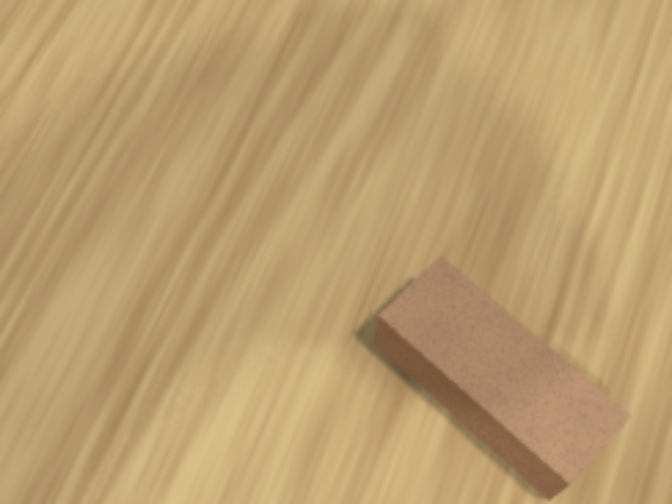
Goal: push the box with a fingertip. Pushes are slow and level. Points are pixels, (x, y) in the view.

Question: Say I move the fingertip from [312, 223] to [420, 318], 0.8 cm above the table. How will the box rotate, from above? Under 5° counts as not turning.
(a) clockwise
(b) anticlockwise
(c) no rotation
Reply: c
